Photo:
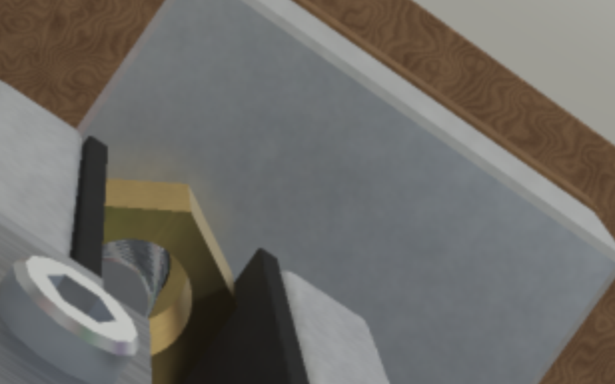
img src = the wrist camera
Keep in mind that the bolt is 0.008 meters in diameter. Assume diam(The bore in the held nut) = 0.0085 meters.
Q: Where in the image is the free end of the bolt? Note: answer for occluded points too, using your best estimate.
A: x=107, y=301
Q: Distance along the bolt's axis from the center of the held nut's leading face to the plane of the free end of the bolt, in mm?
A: 27.2 mm
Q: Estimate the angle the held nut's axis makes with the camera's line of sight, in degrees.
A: 19.2°
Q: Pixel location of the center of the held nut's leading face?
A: x=129, y=265
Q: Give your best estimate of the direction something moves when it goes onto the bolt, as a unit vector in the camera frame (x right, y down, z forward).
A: [0.09, -0.03, 1.00]
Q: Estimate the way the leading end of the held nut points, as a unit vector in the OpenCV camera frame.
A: [-0.03, -0.13, 0.99]
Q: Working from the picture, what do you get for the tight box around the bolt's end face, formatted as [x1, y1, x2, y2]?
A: [64, 258, 150, 344]
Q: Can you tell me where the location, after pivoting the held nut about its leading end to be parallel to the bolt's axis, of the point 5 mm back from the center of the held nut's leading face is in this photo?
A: x=120, y=283
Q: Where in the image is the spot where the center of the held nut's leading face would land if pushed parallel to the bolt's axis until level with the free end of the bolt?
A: x=167, y=190
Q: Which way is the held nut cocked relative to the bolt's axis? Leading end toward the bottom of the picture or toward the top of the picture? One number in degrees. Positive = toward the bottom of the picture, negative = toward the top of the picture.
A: -5.5
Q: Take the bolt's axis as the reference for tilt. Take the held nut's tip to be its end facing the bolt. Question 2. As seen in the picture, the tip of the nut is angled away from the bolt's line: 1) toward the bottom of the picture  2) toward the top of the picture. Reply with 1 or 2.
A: 2
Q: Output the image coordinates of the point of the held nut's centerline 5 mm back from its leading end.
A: x=129, y=290
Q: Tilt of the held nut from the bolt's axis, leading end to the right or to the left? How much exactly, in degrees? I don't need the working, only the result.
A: Left, 6.8°
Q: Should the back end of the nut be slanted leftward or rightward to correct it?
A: It should be slanted leftward.
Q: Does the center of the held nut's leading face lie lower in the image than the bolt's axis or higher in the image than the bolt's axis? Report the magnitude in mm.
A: Higher, 9.9 mm
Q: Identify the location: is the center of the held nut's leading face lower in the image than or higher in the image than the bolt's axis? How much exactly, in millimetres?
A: Higher, 9.9 mm
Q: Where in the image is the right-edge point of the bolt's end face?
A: x=150, y=302
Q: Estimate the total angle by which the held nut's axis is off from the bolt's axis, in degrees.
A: 8.8°
